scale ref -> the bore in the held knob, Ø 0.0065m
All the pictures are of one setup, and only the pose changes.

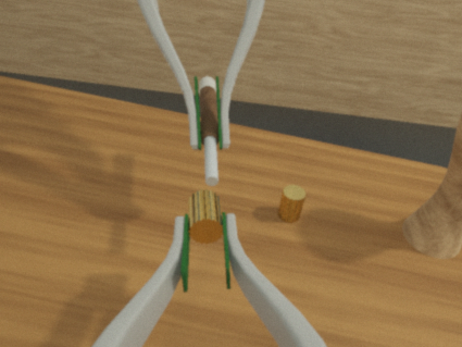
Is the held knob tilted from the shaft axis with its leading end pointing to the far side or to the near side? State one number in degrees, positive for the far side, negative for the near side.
9
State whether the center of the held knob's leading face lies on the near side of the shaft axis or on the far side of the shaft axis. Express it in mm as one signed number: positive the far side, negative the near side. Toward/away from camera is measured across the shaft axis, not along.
0
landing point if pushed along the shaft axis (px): (203, 182)
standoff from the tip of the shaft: 13 mm

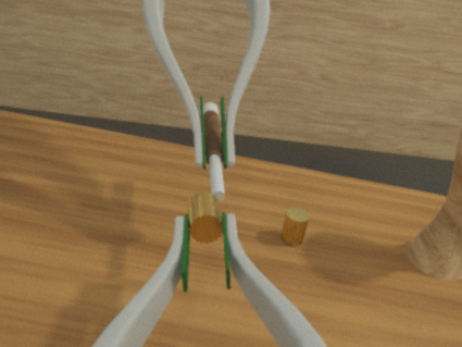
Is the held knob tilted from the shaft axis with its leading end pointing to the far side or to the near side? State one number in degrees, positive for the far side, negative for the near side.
10
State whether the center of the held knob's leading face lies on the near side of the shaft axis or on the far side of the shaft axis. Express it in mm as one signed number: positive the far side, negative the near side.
1
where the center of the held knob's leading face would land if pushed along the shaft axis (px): (203, 198)
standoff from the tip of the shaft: 5 mm

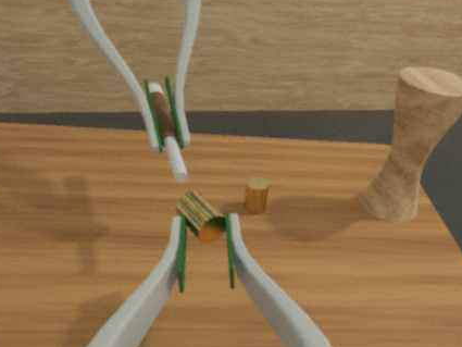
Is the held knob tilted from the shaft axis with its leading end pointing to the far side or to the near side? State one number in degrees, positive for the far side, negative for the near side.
2
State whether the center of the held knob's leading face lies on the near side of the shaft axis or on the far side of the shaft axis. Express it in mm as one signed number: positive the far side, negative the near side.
2
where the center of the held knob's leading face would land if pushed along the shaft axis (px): (182, 180)
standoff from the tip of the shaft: 18 mm

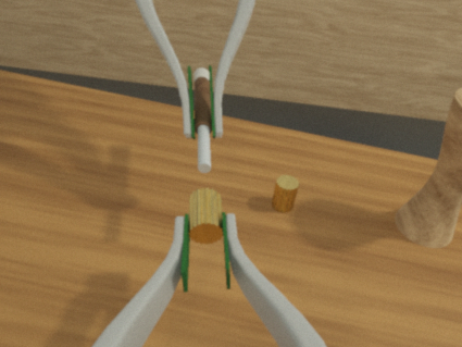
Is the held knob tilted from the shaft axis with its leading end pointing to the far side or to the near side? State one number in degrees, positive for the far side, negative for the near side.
0
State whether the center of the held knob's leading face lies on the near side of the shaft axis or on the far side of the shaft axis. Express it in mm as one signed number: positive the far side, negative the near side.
0
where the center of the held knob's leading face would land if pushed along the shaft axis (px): (204, 168)
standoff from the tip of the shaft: 21 mm

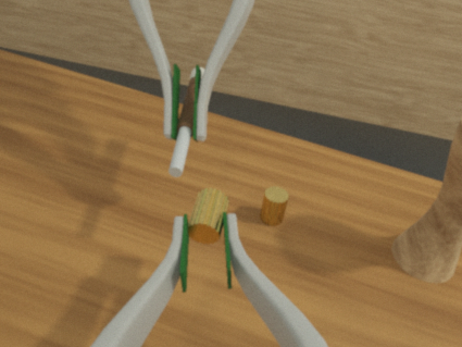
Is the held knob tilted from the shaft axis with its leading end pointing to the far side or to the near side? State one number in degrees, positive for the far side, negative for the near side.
-3
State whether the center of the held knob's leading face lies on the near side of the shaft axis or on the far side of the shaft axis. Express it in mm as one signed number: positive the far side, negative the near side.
1
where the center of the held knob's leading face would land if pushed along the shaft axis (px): (215, 182)
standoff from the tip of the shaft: 11 mm

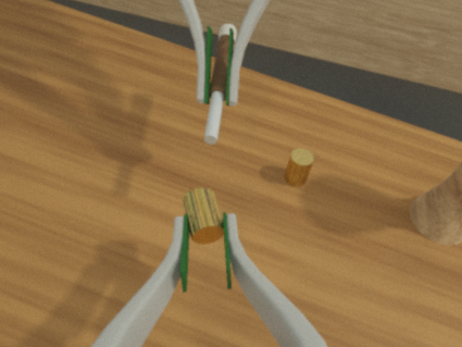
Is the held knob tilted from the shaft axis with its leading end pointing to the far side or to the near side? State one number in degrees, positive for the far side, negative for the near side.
5
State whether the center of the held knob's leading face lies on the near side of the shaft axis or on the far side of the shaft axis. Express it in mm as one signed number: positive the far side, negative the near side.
5
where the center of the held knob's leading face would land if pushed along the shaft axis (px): (207, 146)
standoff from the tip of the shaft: 30 mm

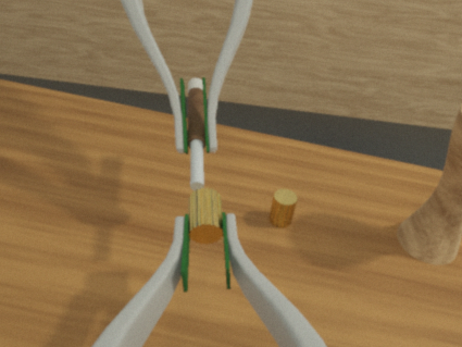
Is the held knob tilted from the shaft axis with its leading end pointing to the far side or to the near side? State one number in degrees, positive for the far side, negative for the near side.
-2
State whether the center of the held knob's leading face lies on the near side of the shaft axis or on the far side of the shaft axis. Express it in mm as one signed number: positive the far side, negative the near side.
0
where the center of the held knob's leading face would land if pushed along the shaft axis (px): (204, 187)
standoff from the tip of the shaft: 7 mm

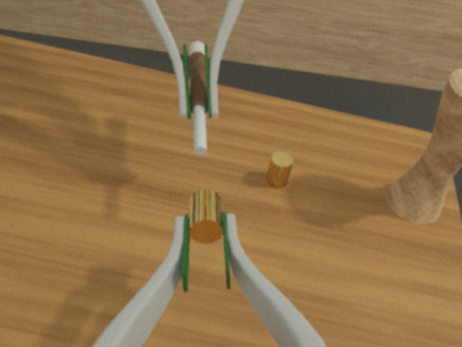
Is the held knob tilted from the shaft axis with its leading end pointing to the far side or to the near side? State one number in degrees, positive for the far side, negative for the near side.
14
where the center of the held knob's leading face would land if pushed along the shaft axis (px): (204, 151)
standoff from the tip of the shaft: 31 mm
